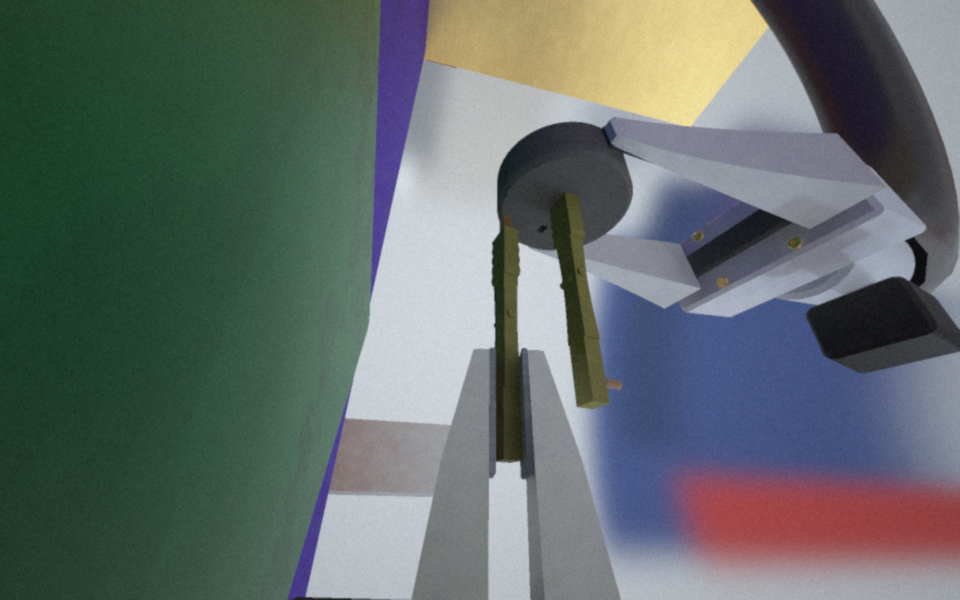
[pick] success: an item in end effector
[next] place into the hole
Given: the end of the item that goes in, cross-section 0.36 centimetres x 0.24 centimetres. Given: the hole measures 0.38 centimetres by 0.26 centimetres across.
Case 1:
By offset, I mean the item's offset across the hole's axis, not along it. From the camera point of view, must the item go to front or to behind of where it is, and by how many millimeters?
To behind, 11.6 mm

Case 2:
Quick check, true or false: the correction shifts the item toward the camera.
False

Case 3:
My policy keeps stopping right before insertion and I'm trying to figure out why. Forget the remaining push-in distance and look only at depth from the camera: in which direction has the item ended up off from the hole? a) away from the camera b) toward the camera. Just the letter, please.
b

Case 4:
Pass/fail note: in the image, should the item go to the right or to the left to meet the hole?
To the right
